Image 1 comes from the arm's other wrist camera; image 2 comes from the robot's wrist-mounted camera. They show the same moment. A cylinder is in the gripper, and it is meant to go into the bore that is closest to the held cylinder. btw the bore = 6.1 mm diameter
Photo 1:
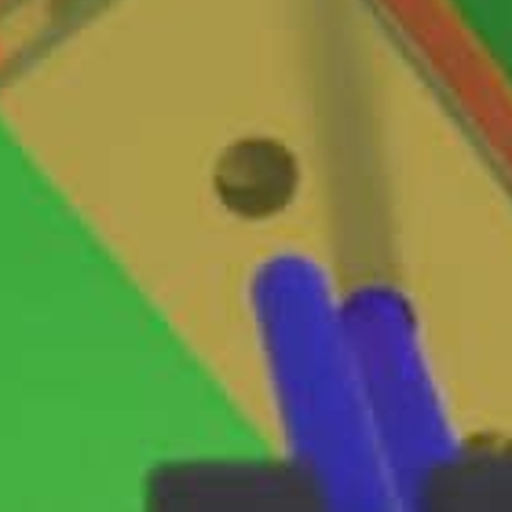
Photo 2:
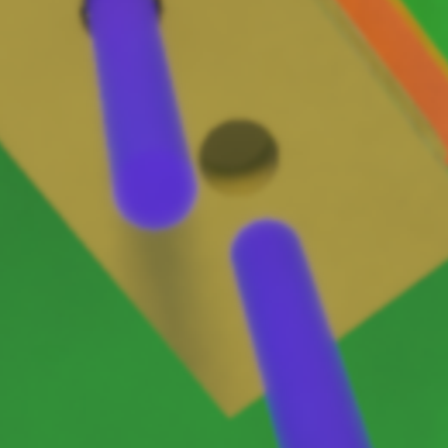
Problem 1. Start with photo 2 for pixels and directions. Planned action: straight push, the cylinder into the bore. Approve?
Yes. It's lined up and straight, so slide it straight in.
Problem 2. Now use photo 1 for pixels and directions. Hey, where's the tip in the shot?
x=288, y=290
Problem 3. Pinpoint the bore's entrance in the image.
x=256, y=178
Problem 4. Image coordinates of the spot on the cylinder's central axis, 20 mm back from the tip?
x=319, y=402
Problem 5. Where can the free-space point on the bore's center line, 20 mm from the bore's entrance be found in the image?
x=281, y=268
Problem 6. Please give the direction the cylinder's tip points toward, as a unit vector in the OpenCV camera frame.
[-0.01, -0.37, 0.93]
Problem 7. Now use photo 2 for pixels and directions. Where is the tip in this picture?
x=266, y=253
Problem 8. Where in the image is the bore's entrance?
x=238, y=158
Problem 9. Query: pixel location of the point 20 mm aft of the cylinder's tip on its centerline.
x=298, y=358
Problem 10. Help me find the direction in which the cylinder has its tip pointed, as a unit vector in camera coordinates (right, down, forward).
[-0.02, -0.38, 0.92]
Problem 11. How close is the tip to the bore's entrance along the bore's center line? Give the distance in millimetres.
23.6 mm
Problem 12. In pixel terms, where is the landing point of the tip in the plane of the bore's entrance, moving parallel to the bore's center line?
x=237, y=155
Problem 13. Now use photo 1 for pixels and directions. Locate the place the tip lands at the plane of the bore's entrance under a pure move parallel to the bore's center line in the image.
x=257, y=180
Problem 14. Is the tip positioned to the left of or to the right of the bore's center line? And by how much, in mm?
0.0 mm
